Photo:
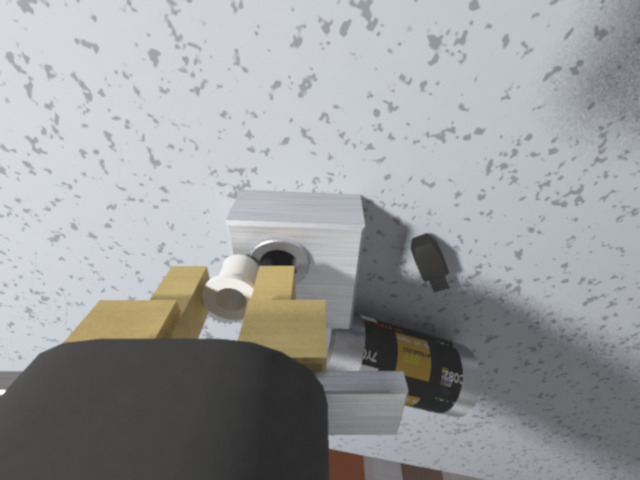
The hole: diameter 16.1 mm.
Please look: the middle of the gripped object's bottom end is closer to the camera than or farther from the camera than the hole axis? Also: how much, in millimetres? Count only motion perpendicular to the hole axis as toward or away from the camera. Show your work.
Leading end at [240, 269], hole at [279, 265]
Gap along the axis ≈ 2.0 mm
Pushed straight in, it lands at [242, 266]
Its miss has a component of 10.5 px farther from the camera
Scale that way ≈ 1.8 px/mm
Offset = 10.5 / 1.8 = 5.8 mm
So: farther, 5.8 mm
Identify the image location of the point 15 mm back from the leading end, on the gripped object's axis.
[232, 294]
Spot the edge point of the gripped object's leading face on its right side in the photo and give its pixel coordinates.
[258, 274]
